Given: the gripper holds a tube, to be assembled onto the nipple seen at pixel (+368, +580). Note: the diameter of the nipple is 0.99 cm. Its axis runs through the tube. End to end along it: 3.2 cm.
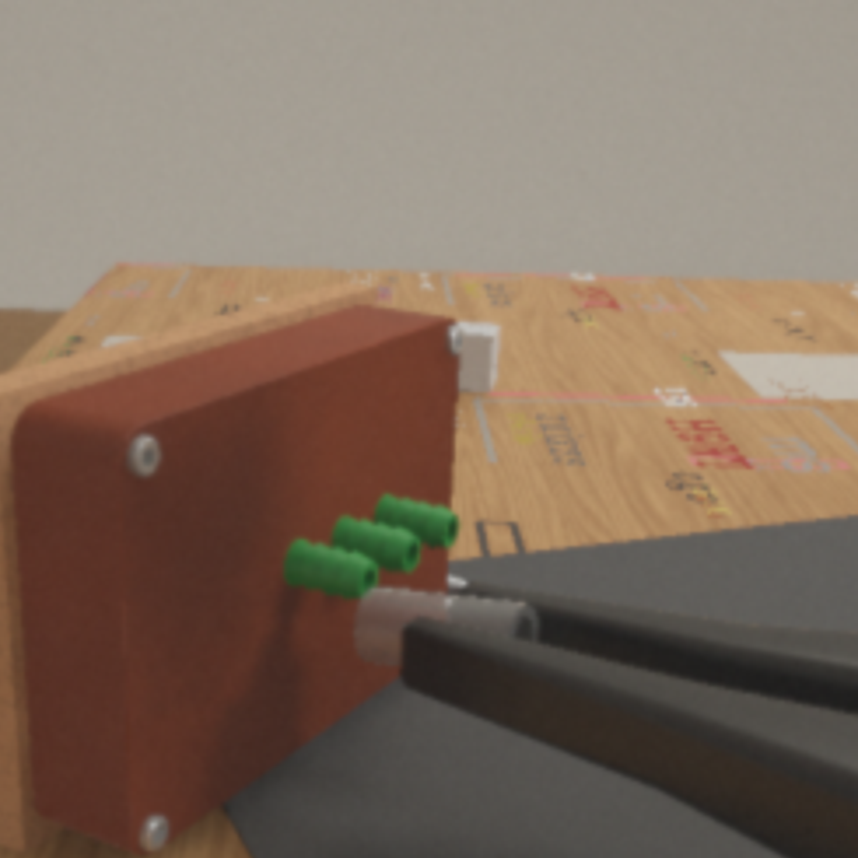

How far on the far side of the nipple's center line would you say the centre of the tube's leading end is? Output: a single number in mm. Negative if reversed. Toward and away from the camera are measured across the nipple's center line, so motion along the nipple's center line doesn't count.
-0.9
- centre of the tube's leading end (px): (371, 624)
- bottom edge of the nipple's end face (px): (364, 598)
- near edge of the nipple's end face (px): (360, 577)
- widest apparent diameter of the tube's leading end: 75 px
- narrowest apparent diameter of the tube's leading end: 35 px
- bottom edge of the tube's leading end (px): (366, 661)
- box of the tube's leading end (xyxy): [353, 587, 389, 661]
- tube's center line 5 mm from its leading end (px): (393, 627)
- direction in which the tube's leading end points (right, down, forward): [-0.86, -0.09, 0.50]
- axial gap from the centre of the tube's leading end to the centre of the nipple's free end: 3.5 mm
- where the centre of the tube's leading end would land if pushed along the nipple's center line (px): (356, 620)
